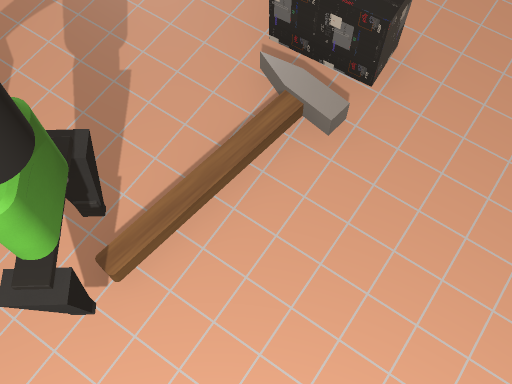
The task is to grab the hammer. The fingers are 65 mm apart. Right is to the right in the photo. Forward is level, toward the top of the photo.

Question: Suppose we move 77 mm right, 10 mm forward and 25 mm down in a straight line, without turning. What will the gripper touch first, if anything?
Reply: The hammer
